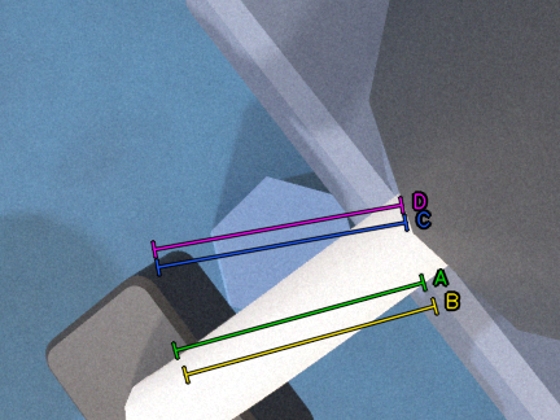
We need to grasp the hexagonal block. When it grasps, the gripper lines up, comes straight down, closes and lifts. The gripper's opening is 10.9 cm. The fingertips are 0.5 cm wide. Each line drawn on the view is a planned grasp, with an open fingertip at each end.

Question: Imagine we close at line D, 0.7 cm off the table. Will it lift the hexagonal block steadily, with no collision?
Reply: Yes.
